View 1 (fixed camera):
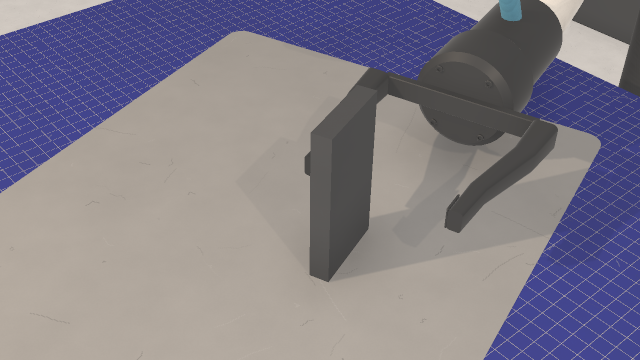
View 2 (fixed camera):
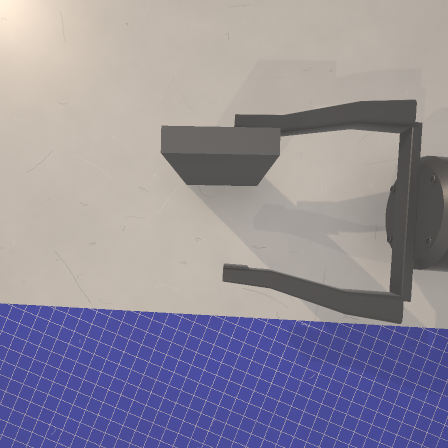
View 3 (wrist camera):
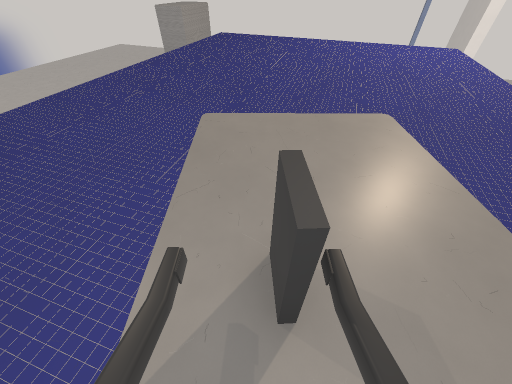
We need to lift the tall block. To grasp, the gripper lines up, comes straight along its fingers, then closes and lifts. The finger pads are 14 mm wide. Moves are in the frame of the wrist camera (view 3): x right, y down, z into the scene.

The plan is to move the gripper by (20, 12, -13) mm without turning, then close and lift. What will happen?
It's held firmly, and lifts cleanly.

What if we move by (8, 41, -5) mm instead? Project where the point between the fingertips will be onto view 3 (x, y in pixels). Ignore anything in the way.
(267, 329)
